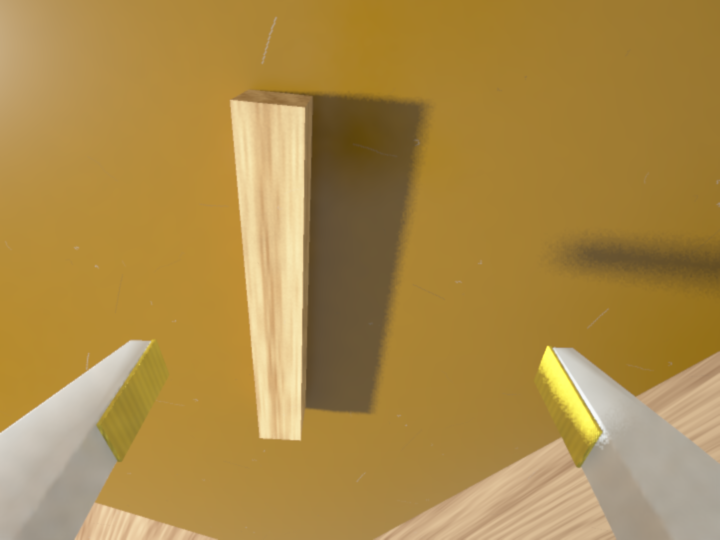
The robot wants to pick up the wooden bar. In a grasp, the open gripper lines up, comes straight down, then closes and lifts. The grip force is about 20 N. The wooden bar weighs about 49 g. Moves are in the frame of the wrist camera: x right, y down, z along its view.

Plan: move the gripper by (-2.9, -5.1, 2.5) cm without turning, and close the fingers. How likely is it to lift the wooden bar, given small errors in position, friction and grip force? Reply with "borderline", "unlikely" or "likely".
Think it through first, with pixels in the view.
Open fingertips: (114, 179) and (412, 186)
Their height above the table: 2.5 cm
Way in: clear.
Between the pads: nothing. They close 0.4 cm short of it.
Answer: unlikely
